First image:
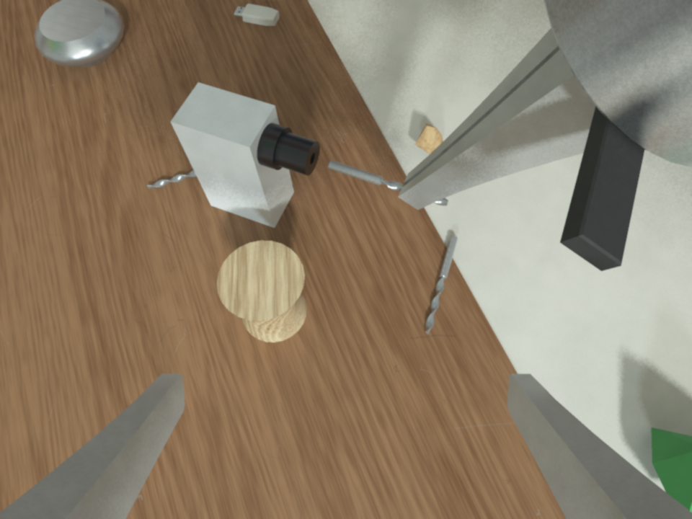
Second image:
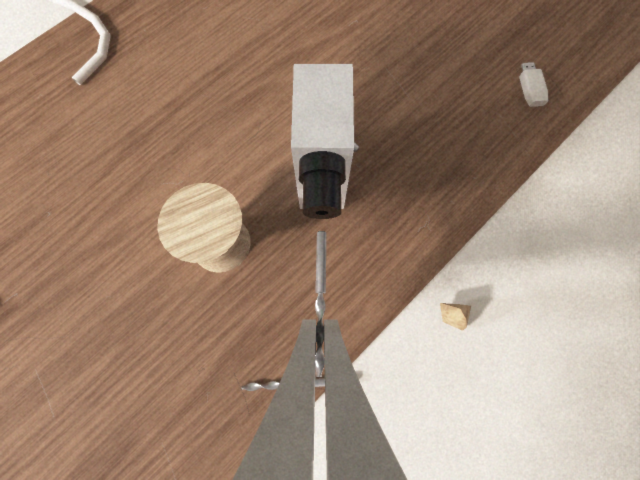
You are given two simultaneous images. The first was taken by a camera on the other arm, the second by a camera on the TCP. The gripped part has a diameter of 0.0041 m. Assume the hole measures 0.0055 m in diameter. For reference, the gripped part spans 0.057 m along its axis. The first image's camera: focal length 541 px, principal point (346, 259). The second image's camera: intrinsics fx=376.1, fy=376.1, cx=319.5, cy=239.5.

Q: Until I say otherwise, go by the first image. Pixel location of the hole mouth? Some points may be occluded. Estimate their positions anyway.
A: (312, 158)
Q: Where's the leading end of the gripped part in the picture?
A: (329, 164)
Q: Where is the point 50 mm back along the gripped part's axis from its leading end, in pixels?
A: (433, 198)
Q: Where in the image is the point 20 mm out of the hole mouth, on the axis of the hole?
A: (352, 171)
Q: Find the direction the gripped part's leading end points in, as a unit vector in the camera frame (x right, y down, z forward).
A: [-0.92, -0.34, 0.21]
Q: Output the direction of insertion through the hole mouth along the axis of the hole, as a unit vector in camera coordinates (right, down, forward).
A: [-0.92, -0.33, 0.20]
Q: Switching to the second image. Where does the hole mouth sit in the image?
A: (321, 212)
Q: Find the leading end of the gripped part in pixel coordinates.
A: (321, 232)
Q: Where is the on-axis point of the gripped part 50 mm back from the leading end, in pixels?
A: (319, 357)
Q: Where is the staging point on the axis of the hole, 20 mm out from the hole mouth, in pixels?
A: (321, 259)
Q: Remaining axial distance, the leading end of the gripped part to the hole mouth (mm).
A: 8.4 mm
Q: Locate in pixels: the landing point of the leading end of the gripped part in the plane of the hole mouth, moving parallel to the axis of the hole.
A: (321, 212)
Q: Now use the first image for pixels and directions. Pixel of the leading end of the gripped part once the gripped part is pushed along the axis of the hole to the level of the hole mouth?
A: (312, 158)
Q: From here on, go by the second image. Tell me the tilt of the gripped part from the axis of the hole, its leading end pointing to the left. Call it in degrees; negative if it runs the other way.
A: -1
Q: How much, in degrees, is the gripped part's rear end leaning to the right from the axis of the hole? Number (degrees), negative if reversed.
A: -1
